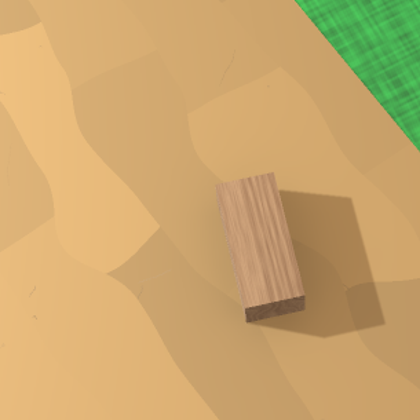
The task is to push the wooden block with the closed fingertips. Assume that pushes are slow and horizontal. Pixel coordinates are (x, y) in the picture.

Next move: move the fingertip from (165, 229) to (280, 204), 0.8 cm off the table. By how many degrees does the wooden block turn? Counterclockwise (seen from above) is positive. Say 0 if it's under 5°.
-61

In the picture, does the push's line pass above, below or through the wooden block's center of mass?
Above it
